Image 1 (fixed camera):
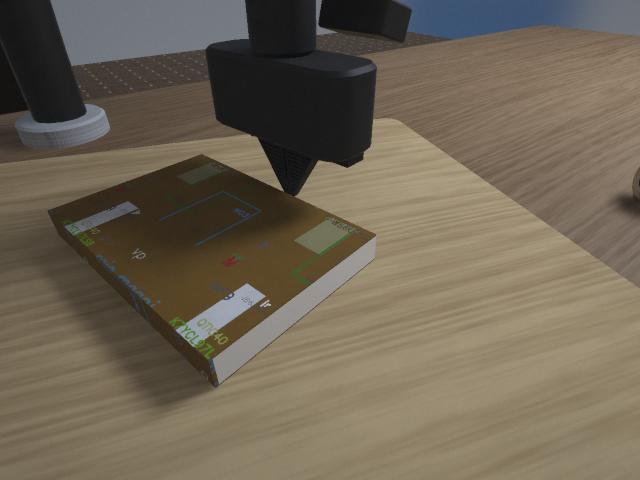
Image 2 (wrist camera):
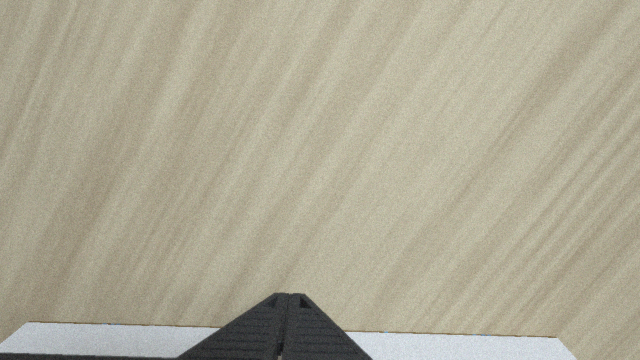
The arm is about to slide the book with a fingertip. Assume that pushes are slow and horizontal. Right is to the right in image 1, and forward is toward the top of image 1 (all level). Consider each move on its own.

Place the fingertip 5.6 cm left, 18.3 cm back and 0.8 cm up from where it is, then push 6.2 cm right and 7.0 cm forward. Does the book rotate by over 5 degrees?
Yes

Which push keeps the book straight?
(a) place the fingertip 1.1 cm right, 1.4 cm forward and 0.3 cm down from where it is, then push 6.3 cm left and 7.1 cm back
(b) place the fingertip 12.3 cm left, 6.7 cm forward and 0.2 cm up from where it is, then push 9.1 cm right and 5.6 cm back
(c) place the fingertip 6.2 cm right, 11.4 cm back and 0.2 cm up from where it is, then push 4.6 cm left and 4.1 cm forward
(a)
